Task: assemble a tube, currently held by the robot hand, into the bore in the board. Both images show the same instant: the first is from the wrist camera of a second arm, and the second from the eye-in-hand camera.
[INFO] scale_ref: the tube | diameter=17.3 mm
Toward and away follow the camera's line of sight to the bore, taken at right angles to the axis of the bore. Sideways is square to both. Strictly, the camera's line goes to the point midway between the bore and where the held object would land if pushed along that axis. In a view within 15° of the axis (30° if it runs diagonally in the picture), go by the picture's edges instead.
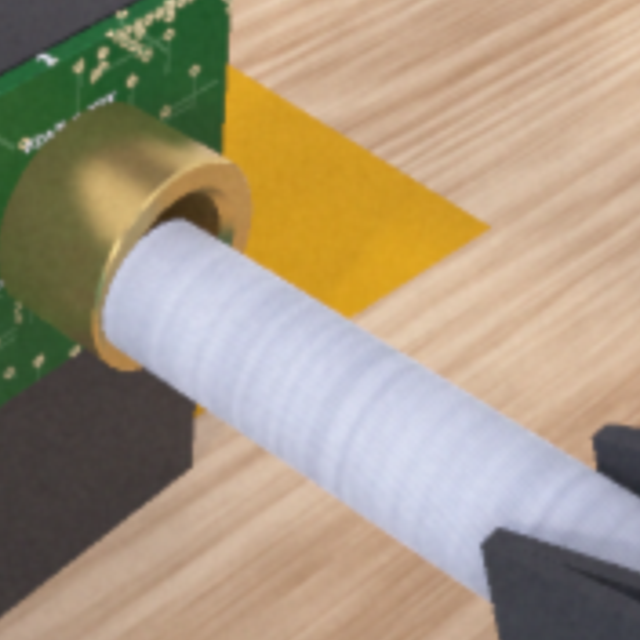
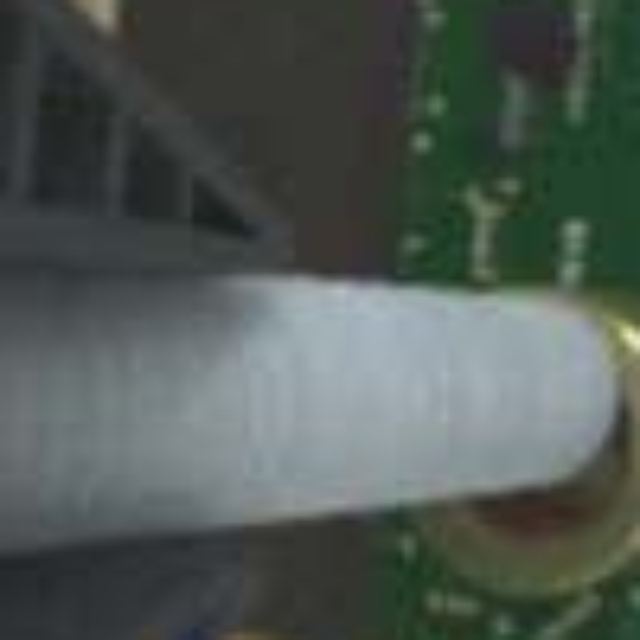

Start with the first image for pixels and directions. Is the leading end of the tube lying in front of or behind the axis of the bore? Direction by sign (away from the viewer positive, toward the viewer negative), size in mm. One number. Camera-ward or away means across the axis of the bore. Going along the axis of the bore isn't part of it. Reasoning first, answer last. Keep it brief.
The first image: tip at (153, 284), bore at (177, 266)
The second image: tip at (530, 392), bore at (526, 440)
Let g be the gap along the axis, d the offset away from the first image's camera, and s the offset downward in the first image
s ≈ 3.4 mm
In the first image it looks -1.3 mm out along the axis: 0.87 g + 0.5 d = -1.3
In the second image it looks -0.7 mm out along the axis: 0.42 g + 0.78 d + 0.46 s = -0.7
Solving: g = 0.3 mm, d = -3.0 mm
Answer: -3.0
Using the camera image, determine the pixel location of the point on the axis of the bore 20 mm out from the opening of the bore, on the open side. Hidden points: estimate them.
(304, 346)
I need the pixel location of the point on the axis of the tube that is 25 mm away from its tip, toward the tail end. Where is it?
(314, 389)
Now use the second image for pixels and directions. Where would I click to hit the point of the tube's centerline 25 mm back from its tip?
(400, 395)
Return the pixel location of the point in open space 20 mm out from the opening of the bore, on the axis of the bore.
(426, 448)
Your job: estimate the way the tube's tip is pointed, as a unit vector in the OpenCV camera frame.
[0.48, 0.00, 0.88]
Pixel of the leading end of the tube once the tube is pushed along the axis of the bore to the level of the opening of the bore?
(530, 392)
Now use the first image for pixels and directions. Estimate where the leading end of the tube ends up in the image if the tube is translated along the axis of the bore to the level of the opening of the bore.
(152, 284)
